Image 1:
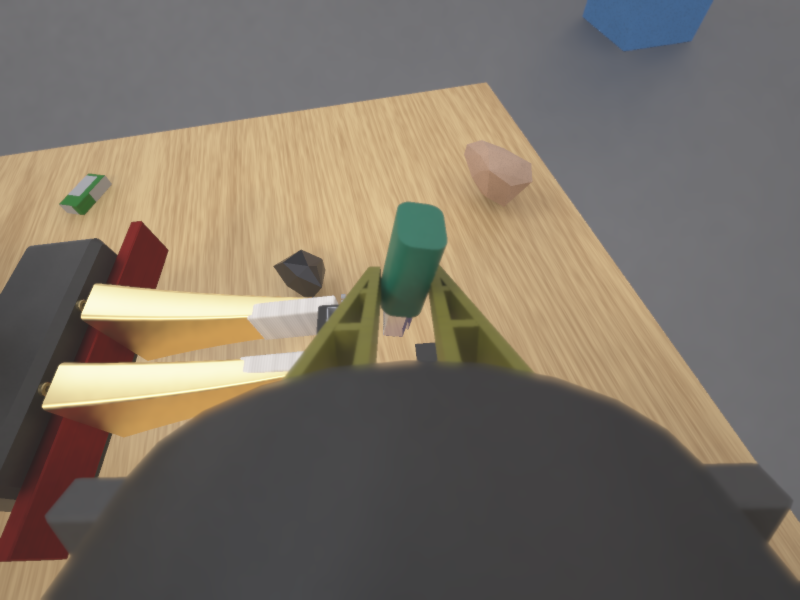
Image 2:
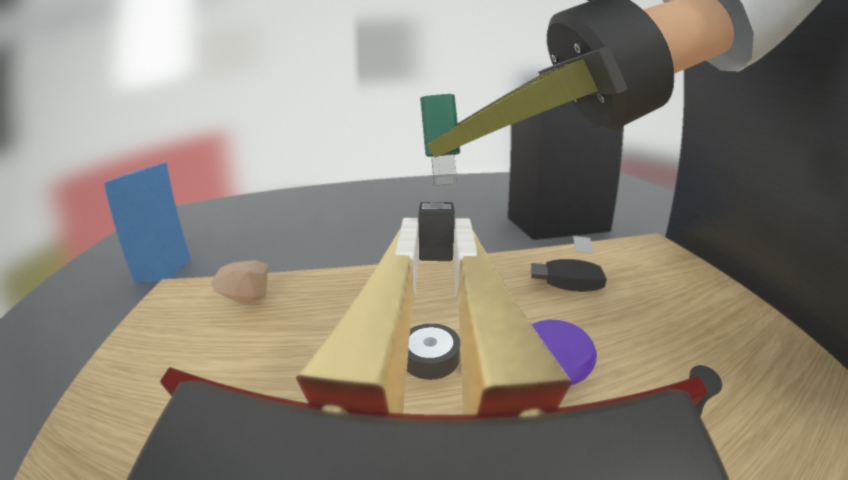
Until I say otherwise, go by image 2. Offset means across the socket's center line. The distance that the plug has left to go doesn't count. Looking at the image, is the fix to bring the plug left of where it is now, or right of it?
The fix is to bring it left.

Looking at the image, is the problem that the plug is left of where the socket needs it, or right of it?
It's right of it.

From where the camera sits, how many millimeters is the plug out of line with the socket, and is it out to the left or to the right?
4.1 mm, to the right

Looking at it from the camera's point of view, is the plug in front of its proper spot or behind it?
behind

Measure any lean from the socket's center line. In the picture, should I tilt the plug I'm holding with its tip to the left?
Yes

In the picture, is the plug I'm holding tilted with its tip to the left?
No

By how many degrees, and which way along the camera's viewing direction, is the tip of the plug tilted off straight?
12° toward the camera

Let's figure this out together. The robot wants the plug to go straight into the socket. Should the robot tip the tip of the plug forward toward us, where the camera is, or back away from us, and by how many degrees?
Back away from us, 12 degrees.

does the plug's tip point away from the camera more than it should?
no
